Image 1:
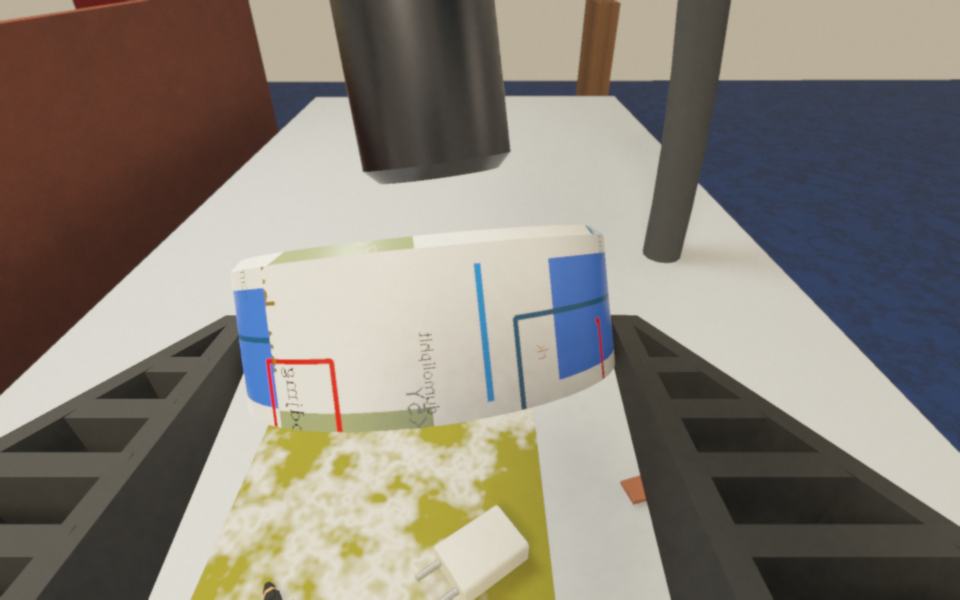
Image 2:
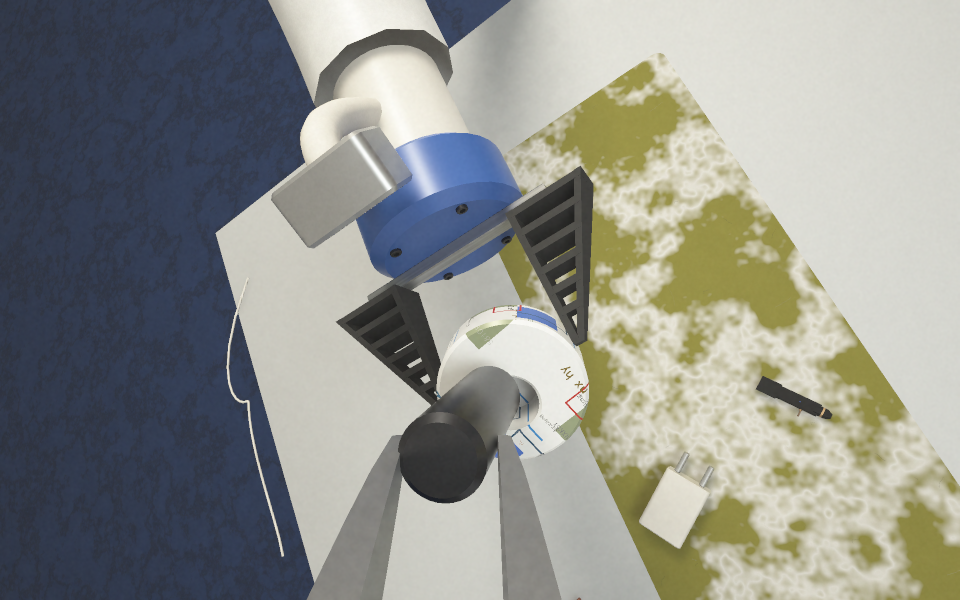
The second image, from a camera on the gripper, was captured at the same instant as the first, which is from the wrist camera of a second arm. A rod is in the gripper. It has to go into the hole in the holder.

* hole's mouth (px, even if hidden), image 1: (444, 245)
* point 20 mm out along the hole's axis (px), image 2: (508, 430)
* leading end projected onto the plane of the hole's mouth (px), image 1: (446, 242)
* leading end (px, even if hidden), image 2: (490, 395)
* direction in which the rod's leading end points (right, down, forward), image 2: [0.18, -0.05, 0.98]
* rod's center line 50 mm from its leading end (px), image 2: (459, 434)
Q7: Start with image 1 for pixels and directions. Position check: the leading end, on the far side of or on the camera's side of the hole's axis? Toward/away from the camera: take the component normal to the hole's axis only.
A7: camera's side
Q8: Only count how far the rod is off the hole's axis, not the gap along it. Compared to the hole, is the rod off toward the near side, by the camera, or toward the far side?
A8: Toward the near side, 10.9 mm.
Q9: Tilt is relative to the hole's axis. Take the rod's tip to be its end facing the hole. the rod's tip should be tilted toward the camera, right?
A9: yes
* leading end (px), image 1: (439, 175)
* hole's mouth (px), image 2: (509, 405)
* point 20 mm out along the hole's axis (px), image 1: (431, 128)
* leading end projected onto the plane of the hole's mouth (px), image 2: (491, 384)
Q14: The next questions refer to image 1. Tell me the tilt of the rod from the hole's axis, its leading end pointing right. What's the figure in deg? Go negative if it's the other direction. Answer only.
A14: 3
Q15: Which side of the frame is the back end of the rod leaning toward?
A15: Left
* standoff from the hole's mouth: 10.1 mm
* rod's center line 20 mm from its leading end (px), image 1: (417, 27)
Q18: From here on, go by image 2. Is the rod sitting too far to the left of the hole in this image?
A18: Yes
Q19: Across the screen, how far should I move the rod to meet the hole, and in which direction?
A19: 7.6 mm to the right
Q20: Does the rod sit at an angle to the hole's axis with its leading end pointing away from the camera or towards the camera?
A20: away
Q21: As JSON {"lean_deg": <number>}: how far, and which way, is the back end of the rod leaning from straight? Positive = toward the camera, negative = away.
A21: {"lean_deg": 12}
